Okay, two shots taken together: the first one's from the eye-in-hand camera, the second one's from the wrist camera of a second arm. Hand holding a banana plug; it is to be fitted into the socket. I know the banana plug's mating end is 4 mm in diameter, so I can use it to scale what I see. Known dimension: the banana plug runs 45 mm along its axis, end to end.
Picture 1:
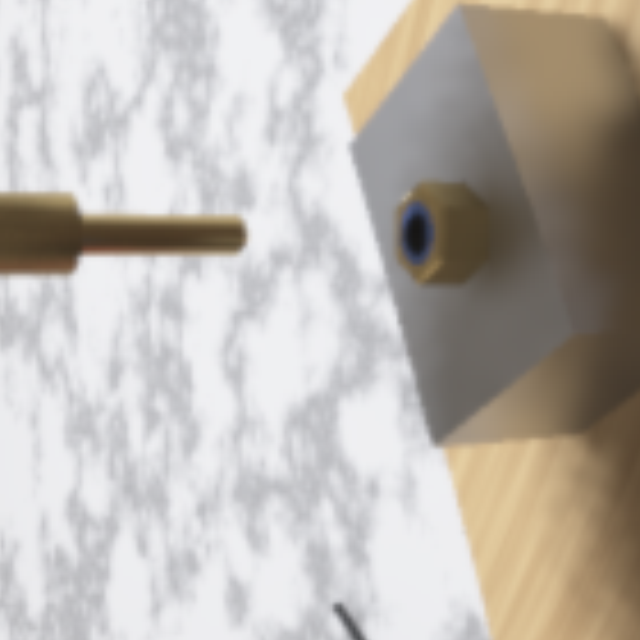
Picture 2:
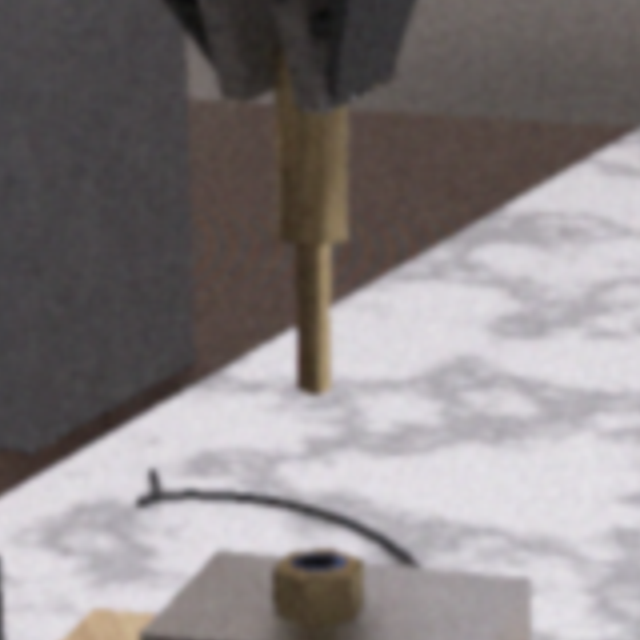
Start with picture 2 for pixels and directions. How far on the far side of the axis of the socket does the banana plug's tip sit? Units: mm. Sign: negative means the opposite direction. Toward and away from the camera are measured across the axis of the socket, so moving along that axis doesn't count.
0.0
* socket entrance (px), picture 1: [416, 233]
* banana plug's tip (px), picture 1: [242, 234]
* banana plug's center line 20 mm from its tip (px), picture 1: [49, 234]
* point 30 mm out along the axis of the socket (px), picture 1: [151, 233]
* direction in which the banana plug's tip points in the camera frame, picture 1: [0.96, 0.02, 0.29]
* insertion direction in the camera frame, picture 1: [0.96, 0.02, 0.29]
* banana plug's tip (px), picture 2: [314, 392]
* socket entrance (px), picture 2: [318, 561]
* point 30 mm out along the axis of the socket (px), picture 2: [314, 309]
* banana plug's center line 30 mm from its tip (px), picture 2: [310, 130]
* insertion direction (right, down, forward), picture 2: [0.02, 0.97, 0.25]
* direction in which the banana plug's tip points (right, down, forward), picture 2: [0.02, 0.97, 0.25]
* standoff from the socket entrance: 20.4 mm
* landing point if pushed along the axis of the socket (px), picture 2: [317, 561]
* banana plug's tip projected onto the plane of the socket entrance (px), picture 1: [417, 235]
